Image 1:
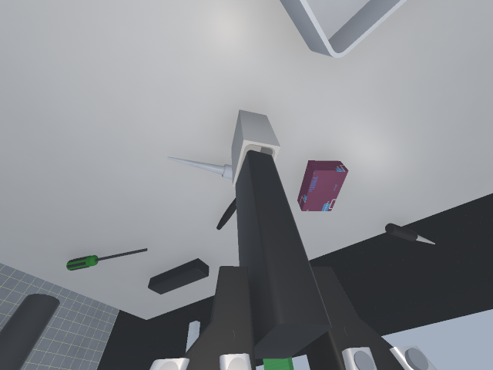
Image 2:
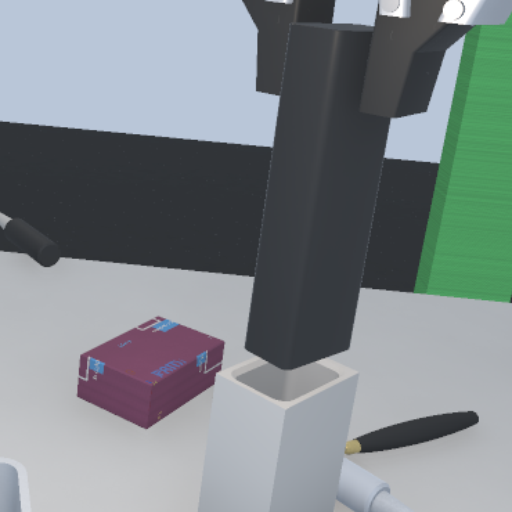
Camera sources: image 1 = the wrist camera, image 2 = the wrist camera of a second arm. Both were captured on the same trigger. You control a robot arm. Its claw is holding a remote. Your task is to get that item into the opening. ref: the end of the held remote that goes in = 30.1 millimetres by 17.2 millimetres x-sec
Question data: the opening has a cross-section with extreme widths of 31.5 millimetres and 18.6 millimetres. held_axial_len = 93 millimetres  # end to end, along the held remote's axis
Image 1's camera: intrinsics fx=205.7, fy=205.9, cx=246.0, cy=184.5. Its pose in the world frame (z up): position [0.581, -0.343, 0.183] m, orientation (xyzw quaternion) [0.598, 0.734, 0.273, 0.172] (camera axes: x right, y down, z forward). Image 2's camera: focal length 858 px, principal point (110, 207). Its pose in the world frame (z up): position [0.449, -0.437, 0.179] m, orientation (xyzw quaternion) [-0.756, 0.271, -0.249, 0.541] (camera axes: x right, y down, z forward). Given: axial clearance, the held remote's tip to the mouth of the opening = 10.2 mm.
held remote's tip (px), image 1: (253, 172)
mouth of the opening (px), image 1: (255, 167)
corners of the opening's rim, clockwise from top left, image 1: (247, 145), (274, 150), (261, 186), (237, 183)
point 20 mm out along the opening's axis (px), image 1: (258, 184)
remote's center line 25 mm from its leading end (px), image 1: (257, 196)
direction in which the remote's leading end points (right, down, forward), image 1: [-0.07, -0.61, 0.79]
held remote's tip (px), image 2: (297, 348)
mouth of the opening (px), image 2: (288, 372)
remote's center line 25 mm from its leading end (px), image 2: (310, 268)
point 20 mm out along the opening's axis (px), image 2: (298, 311)
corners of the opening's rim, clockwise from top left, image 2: (231, 374), (294, 347), (344, 370), (282, 401)
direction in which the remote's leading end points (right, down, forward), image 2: [-0.08, 0.95, 0.29]
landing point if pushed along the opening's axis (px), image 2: (292, 379)
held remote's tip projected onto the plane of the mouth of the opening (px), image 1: (251, 163)
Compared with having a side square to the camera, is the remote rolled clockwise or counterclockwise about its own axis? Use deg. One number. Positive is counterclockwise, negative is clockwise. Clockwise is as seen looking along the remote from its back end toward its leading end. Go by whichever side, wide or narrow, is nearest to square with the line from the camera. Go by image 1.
-27
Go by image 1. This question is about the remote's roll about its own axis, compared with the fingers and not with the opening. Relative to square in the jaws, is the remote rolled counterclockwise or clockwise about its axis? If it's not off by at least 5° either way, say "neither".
clockwise
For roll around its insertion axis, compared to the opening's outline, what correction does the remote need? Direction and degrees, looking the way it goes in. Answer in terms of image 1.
Counterclockwise 5°
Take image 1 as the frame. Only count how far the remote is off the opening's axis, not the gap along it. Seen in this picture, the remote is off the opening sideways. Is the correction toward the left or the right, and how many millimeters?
Toward the right, 1.8 mm
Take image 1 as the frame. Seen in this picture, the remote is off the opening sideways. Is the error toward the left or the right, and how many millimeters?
Toward the left, 1.8 mm
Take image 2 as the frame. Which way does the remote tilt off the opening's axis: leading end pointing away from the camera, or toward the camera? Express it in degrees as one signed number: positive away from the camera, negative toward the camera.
0
